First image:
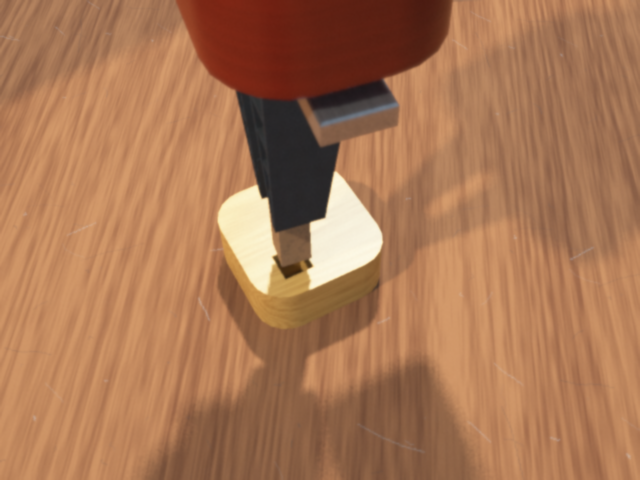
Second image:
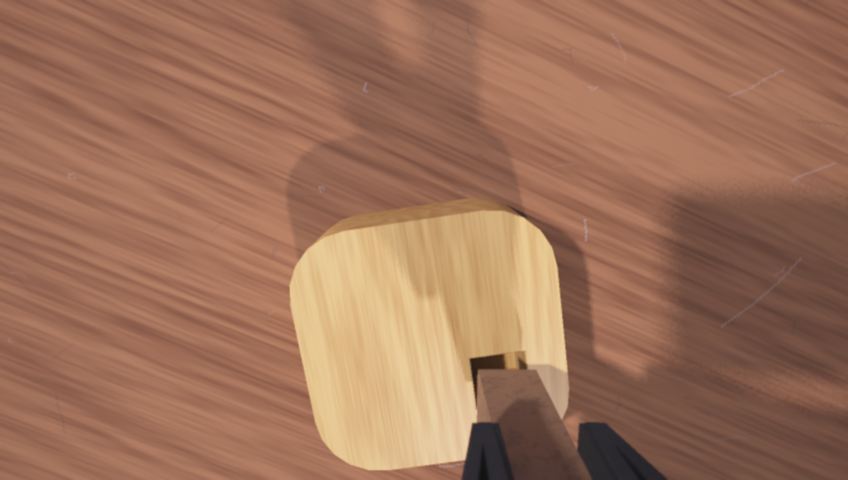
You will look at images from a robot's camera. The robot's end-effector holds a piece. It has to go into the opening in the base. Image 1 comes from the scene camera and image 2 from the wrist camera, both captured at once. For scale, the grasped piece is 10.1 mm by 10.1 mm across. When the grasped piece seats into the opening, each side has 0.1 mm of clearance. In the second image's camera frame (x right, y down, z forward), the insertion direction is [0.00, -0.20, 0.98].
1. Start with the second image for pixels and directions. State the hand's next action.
Twist the piece 9° counterclockwise, as seen from its tail end. Then push it straight in.

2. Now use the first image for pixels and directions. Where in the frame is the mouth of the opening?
(292,261)

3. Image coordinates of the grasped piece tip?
(292,250)

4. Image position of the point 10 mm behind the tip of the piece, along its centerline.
(290,231)

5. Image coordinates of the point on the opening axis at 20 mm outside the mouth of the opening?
(289,224)

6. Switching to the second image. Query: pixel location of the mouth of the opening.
(500,380)

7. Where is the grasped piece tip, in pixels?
(506,396)

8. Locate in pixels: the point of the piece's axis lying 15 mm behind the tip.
(523,447)

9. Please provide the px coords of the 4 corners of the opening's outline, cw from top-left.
(469,358), (525,351), (530,401), (476,409)

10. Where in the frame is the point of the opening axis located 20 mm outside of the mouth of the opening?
(521,443)

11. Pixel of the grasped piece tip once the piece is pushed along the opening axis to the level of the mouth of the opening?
(500,380)

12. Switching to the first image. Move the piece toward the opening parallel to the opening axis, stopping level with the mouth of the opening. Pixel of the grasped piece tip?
(292,261)
